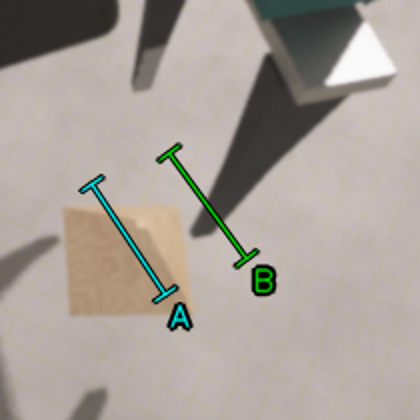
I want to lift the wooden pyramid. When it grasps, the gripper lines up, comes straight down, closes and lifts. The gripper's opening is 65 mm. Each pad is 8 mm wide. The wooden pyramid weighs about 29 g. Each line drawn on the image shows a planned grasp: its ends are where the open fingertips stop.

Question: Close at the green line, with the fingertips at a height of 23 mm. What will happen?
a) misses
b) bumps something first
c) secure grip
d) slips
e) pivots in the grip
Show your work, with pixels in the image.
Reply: Open fingertips: (169, 153) and (246, 258)
Way in: clear.
Between the pads: nothing. They close 20 mm to the side of it.
Answer: a
